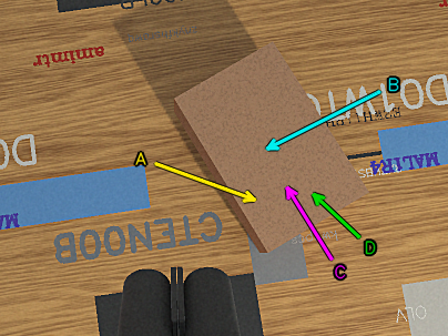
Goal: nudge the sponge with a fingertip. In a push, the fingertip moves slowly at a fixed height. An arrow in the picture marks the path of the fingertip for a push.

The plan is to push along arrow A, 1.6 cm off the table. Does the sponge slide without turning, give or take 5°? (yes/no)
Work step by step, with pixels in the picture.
The push goes from [156, 163] to [254, 199].
In the picture, it goes mostly right.
The center of mass is at [266, 149].
The push's line passes below the center of mass.
Pushing right, below the center of mass, turns it counterclockwise.
Answer: no
